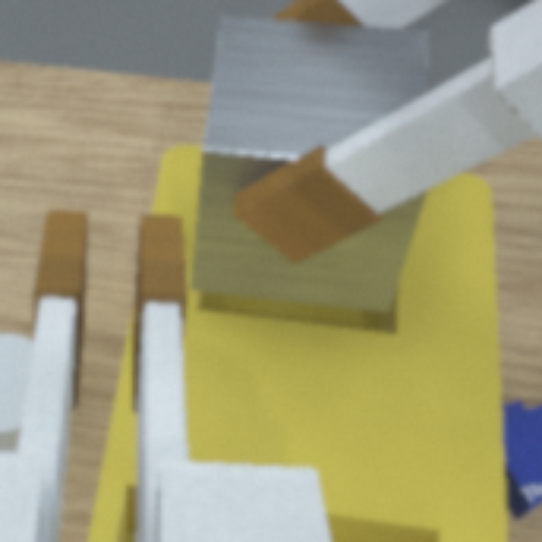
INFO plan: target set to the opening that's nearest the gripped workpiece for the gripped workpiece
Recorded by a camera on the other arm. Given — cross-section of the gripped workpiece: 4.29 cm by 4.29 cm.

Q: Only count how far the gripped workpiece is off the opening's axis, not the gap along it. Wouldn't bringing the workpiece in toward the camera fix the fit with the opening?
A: No

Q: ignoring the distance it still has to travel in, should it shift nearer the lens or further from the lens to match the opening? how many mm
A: further from the lens, 5.9 mm

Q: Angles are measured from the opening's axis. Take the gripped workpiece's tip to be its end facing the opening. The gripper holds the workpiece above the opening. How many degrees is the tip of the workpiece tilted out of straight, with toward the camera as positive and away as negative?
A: +3°

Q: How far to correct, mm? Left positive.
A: -2.9 mm
